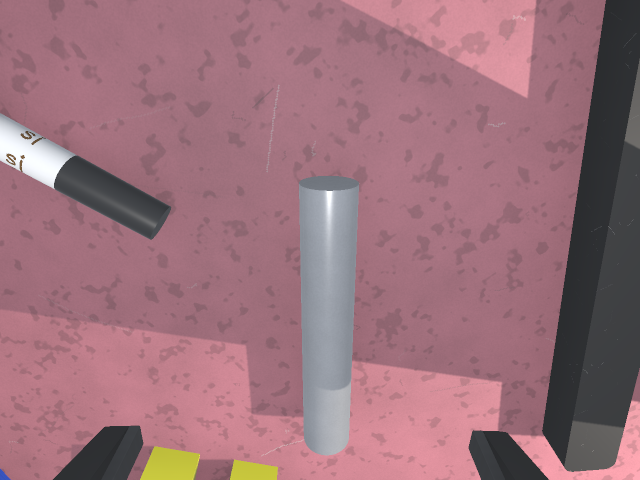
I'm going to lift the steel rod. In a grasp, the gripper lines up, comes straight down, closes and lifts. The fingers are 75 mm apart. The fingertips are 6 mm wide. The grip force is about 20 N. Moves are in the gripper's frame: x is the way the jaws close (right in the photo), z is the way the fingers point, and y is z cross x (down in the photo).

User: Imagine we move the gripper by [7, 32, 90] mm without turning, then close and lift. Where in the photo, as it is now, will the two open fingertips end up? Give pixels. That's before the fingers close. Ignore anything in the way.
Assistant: [243, 325] and [403, 328]

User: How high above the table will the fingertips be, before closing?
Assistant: 9 mm

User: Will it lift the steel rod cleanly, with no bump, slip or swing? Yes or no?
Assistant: Yes

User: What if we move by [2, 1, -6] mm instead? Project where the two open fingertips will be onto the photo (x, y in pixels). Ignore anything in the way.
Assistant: [141, 460] and [488, 464]

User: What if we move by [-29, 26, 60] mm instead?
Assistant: [137, 353] and [329, 356]

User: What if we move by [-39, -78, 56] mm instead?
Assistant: [43, 60] and [311, 69]

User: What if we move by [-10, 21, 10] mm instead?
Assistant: [133, 458] and [408, 462]
